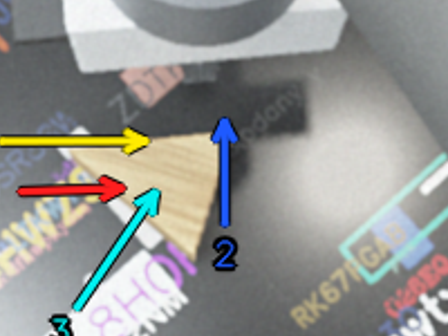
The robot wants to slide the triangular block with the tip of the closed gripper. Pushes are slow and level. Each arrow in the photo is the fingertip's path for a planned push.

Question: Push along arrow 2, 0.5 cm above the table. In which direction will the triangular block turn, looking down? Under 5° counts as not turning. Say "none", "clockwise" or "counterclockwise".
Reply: counterclockwise
